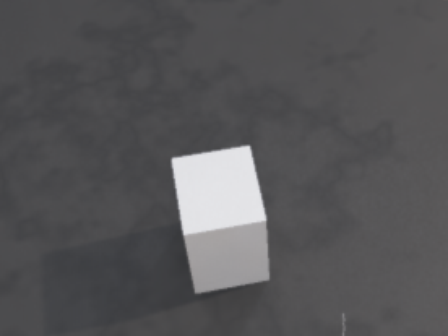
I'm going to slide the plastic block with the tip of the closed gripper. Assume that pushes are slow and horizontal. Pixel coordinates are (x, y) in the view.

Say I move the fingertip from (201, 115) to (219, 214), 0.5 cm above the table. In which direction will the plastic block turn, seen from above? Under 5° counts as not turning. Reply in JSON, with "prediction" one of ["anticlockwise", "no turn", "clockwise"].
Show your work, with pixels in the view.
In the view, it goes mostly down.
The center of mass is at (222, 221). Projected to the push's height, it's at (224, 242).
The push's line passes through the center of mass.
Pushing down, through the center of mass, slides it with almost no turn.
Answer: {"prediction": "no turn"}
